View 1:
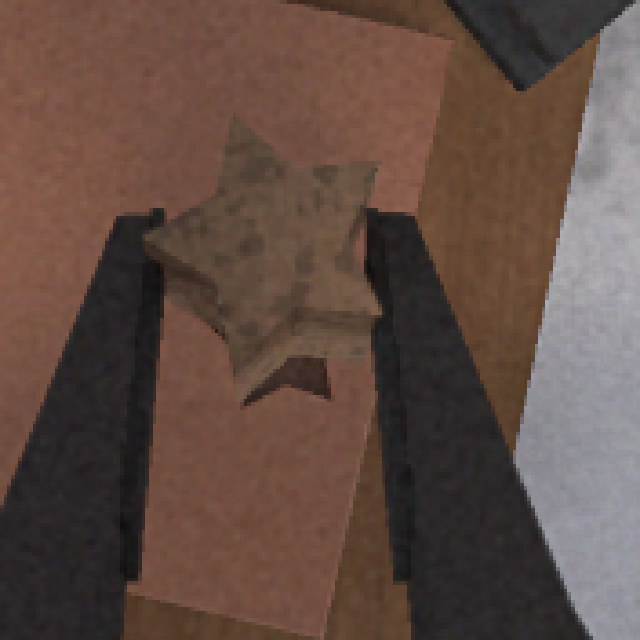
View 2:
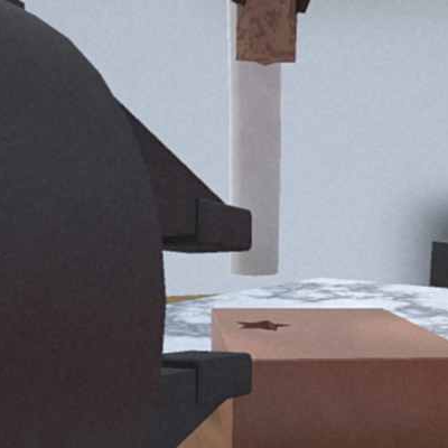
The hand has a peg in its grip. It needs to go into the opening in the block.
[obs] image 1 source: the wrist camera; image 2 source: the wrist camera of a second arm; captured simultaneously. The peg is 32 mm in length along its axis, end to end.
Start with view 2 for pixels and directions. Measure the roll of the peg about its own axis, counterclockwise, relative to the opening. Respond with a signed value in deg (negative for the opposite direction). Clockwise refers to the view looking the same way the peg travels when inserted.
13.2

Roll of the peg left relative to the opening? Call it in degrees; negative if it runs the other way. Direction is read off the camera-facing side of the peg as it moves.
-13.2

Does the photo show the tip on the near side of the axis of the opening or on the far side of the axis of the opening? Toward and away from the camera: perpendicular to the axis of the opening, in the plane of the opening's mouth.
far side

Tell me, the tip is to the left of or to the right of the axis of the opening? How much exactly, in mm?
left, 0.6 mm

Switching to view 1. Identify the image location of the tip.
(272, 298)

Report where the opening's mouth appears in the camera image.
(281, 342)

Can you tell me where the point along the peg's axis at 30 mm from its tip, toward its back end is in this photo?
(273, 242)

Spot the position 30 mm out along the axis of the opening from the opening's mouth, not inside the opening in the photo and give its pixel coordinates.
(283, 312)

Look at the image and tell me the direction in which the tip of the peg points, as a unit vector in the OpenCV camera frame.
[0.01, 0.19, 0.98]

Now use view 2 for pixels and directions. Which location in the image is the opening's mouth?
(261, 325)

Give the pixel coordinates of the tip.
(266, 59)

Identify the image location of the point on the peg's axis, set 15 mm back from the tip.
(267, 6)

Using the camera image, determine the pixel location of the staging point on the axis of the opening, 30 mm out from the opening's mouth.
(264, 227)

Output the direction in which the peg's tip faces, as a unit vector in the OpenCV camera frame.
[-0.03, 0.99, 0.15]

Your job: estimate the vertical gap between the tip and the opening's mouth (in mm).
79.7 mm

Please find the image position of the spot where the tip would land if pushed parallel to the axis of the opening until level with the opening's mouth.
(260, 322)

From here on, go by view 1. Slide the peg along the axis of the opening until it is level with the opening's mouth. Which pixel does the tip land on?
(270, 383)
